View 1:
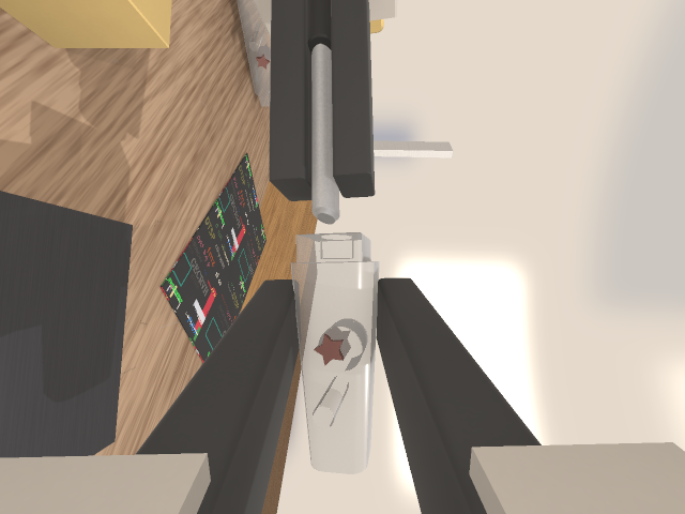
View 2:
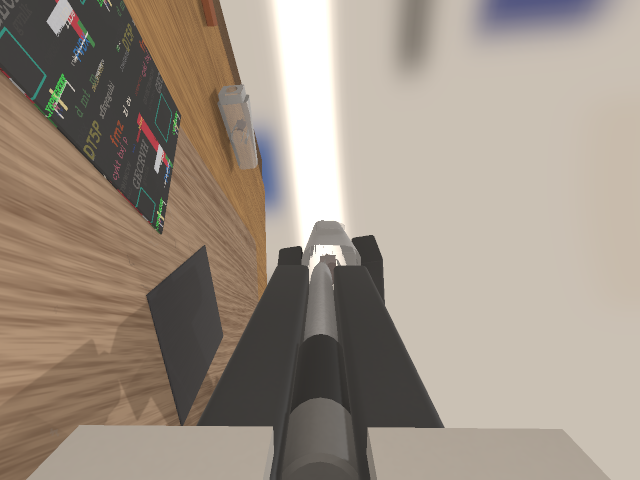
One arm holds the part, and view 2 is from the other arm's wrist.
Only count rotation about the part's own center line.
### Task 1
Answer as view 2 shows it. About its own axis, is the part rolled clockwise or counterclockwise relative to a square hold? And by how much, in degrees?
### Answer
11° clockwise
